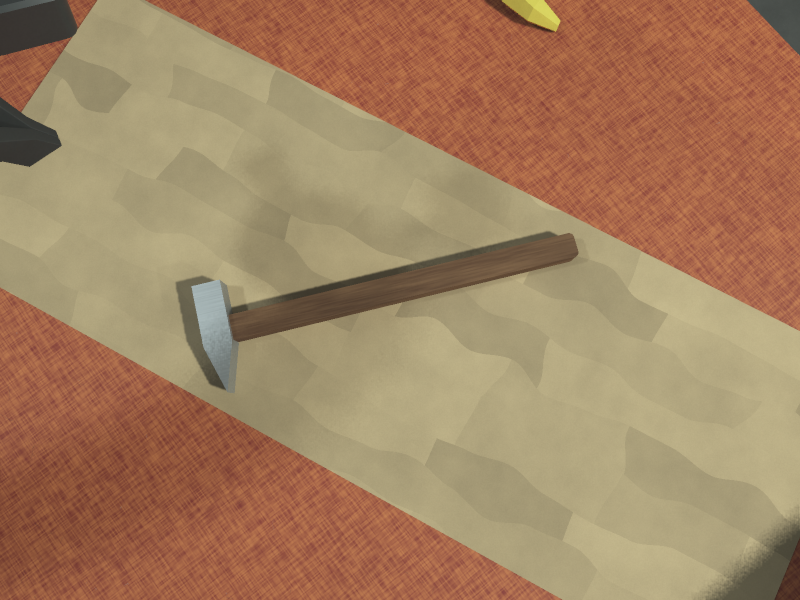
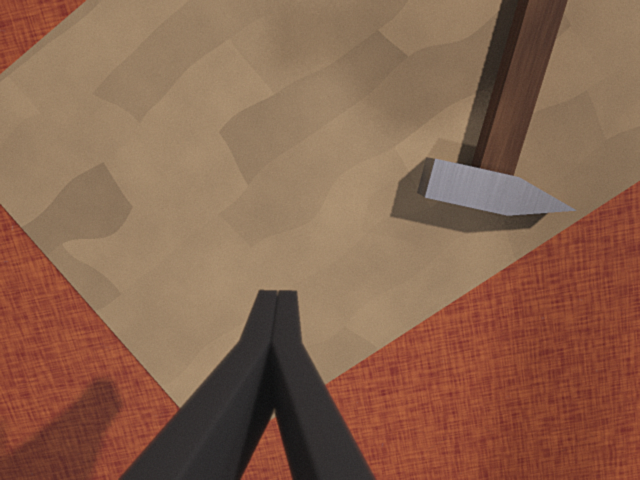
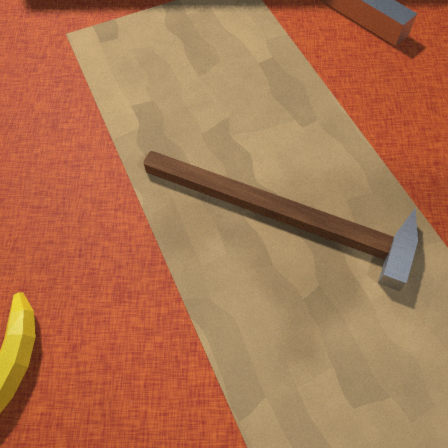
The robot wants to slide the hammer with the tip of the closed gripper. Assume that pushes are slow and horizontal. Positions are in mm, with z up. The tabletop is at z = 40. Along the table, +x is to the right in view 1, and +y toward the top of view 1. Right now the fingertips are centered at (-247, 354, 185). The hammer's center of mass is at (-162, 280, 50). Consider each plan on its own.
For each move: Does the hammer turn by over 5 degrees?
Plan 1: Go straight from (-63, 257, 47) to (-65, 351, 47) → Yes.
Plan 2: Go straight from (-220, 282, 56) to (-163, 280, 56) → No.
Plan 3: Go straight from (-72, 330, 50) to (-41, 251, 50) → Yes.
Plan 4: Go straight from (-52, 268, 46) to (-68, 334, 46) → Yes.
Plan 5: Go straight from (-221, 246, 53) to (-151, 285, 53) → No.
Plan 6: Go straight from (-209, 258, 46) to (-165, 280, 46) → No.
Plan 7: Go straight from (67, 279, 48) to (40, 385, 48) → Yes.
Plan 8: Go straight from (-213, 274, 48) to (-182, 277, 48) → No.
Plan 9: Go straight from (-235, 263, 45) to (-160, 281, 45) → No.
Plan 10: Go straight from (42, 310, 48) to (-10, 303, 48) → No.
